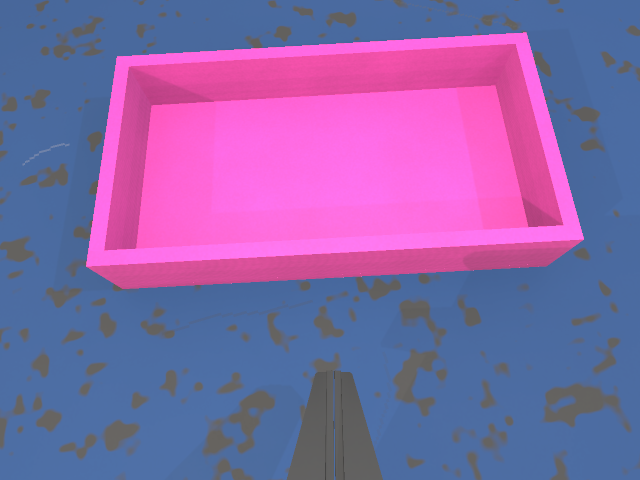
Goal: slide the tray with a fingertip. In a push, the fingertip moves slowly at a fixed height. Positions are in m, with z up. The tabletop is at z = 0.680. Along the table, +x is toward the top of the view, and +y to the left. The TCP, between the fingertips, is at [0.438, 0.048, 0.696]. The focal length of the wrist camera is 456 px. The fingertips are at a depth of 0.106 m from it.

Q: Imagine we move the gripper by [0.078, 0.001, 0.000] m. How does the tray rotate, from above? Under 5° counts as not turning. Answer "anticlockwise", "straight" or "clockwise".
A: straight

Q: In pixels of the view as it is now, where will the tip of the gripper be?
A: [327, 104]
